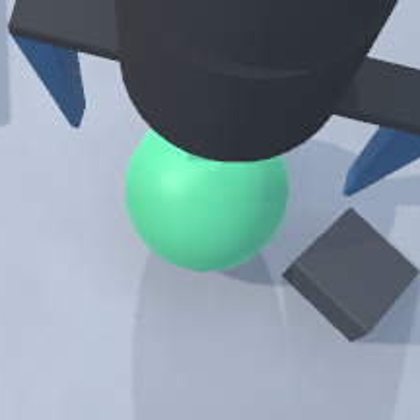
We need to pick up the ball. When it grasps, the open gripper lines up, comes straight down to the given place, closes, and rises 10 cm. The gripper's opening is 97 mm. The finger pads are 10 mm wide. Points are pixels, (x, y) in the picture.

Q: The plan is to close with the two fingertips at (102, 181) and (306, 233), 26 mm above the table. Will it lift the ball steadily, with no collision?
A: Yes
